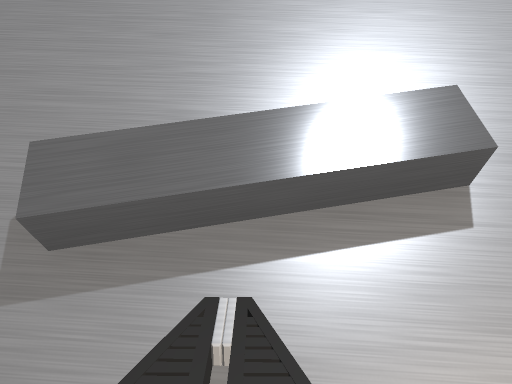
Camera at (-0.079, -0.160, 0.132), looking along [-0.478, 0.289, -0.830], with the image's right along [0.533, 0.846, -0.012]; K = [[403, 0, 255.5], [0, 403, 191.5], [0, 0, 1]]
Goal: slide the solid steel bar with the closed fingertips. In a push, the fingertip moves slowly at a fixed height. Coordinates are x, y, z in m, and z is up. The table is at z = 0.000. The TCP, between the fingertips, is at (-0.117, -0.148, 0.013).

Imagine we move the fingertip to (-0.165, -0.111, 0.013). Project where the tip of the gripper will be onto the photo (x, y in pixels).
(248, 150)

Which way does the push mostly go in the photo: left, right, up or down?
up

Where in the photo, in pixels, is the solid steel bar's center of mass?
(260, 164)

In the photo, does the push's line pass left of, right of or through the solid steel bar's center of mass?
Left of it

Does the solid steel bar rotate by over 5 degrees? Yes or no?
Yes

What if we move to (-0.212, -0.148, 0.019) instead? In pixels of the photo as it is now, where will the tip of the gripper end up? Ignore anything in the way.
(108, 104)

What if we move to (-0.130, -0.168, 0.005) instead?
(153, 313)
